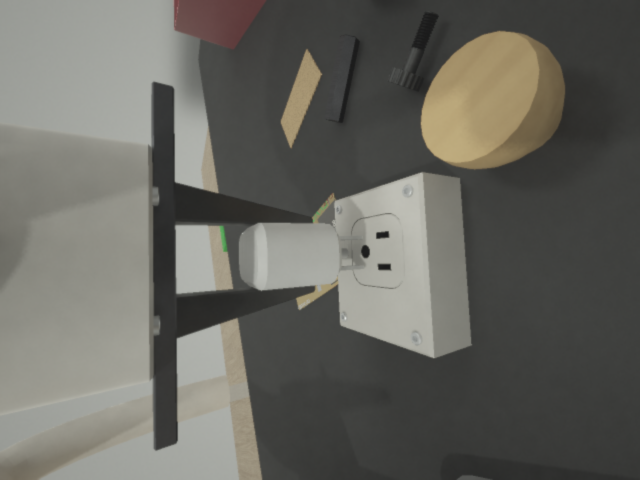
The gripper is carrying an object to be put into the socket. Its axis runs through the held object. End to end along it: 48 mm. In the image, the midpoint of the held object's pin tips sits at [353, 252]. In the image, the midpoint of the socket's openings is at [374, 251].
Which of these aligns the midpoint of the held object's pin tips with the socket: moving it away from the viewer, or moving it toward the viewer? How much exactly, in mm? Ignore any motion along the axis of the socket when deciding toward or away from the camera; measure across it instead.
13.6 mm toward

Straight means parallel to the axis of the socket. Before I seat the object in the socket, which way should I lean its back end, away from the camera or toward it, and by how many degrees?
Toward the camera, by 4 degrees.

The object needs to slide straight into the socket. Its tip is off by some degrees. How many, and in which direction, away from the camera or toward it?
4 degrees, toward the camera.

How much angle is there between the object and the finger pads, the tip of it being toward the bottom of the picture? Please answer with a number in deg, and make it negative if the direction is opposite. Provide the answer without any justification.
0
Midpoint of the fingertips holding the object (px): [312, 254]
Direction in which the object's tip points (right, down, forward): [0.89, -0.01, 0.45]
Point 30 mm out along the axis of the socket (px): [310, 254]

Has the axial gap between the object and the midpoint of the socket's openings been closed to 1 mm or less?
Yes
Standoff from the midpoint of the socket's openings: 0.7 mm
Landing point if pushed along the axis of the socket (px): [354, 252]
